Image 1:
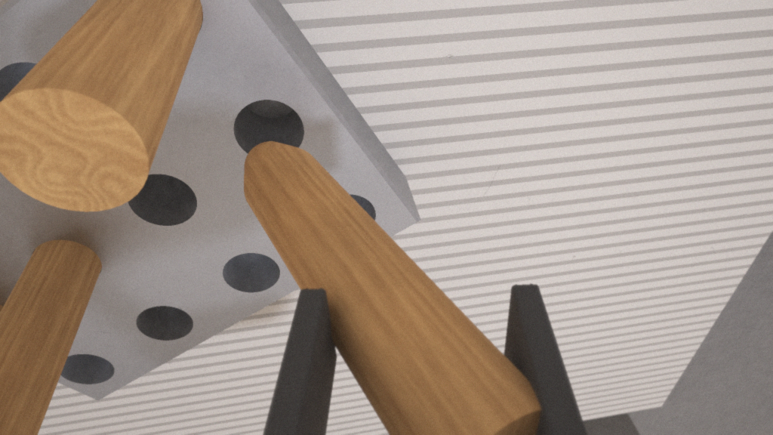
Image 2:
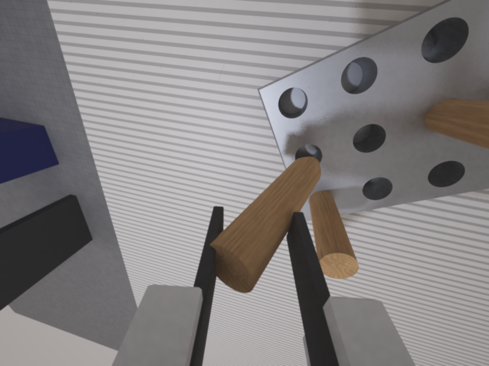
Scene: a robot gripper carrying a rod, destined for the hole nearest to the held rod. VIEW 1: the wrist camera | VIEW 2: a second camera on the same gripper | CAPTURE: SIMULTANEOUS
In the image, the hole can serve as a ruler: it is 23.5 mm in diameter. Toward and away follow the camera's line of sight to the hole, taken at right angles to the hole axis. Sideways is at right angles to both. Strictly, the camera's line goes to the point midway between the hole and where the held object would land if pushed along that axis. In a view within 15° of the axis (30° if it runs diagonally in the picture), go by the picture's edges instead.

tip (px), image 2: (310, 165)
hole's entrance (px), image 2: (308, 157)
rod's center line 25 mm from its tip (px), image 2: (300, 177)
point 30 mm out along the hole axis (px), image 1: (268, 181)
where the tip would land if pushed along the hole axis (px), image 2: (308, 157)
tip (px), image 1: (268, 164)
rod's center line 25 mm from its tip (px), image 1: (297, 201)
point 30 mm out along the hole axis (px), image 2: (311, 169)
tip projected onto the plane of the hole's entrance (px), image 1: (269, 131)
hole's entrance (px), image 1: (269, 131)
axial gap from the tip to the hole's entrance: 20.8 mm
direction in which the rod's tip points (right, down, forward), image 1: [-0.49, -0.48, 0.73]
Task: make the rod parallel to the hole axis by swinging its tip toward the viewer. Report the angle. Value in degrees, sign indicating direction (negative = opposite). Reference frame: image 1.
+9
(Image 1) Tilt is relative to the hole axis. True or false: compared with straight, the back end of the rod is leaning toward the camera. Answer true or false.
true
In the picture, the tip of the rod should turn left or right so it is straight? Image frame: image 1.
right
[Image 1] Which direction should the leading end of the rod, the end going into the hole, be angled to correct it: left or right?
right
